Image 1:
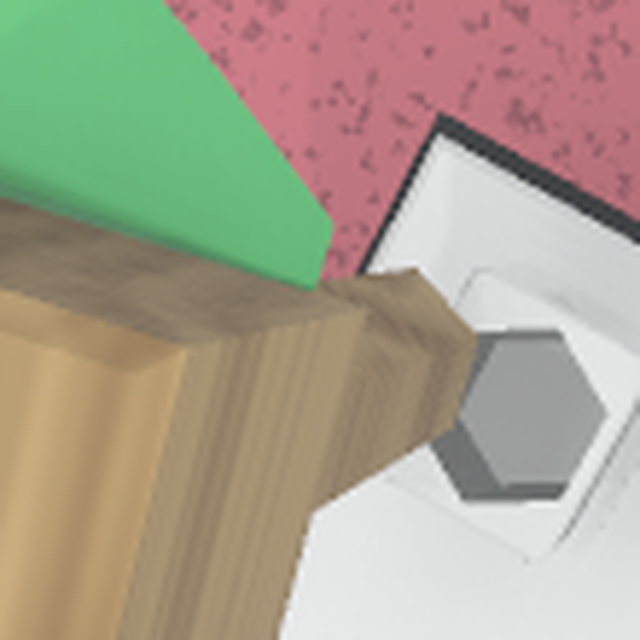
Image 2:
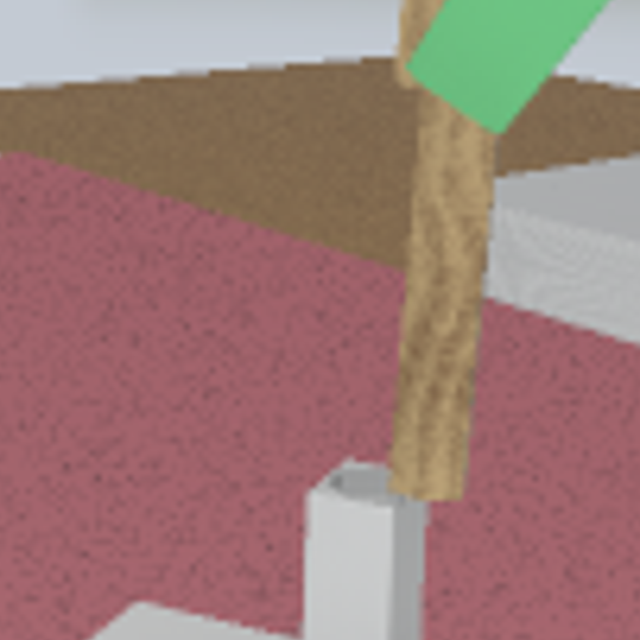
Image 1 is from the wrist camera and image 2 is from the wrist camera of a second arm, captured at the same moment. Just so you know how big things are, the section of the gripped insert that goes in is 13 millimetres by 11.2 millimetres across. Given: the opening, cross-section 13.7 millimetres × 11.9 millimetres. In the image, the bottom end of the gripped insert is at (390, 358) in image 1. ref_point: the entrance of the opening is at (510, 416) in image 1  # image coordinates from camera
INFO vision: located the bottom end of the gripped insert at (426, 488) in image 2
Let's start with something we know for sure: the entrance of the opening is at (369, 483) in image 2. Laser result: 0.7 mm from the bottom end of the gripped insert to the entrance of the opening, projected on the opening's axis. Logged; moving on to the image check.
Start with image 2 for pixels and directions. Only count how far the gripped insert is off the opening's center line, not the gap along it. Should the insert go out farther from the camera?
Yes

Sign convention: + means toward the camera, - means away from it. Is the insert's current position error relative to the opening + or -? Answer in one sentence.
The error is +.

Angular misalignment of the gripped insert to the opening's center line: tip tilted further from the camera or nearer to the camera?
nearer

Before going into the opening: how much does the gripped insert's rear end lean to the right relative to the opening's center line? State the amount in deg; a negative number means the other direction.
+2

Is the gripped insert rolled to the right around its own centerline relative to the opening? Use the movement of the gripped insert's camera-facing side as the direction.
yes

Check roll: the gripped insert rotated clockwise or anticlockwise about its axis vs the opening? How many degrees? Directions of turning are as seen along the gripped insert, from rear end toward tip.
12 degrees anticlockwise

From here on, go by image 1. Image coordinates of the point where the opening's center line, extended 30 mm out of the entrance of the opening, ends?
(465, 423)

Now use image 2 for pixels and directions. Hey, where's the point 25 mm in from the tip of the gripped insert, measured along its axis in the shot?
(441, 330)

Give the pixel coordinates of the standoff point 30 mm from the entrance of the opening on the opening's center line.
(377, 297)

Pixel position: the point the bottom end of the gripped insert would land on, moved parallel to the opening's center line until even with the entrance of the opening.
(426, 493)

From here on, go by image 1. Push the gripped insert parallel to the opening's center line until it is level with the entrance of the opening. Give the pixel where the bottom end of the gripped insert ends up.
(391, 359)
